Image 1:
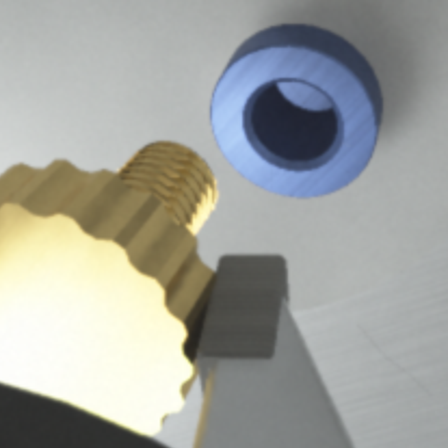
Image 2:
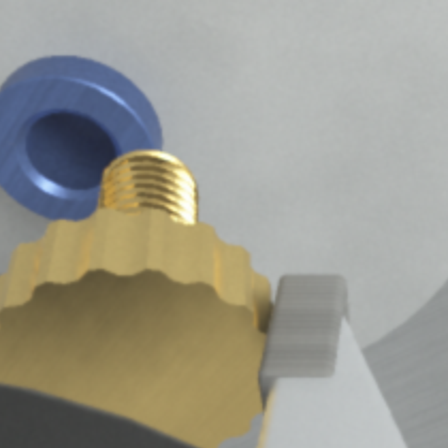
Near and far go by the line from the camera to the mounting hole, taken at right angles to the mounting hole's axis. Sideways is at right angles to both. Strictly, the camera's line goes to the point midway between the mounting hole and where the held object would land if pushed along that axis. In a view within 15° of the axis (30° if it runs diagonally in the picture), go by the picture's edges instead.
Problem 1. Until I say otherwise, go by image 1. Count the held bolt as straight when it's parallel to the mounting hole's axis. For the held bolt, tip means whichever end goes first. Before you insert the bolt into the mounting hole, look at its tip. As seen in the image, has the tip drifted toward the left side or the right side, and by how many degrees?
The right side, 6 degrees

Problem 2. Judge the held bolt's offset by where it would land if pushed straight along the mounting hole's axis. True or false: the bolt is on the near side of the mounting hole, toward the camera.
False

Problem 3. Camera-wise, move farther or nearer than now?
Nearer

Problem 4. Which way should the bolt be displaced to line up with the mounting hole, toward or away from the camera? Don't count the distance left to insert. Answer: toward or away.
toward

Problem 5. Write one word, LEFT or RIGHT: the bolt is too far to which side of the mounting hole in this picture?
LEFT

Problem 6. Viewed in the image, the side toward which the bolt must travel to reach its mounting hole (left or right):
Right

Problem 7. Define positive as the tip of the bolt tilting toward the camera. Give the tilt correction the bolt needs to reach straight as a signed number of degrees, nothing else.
2
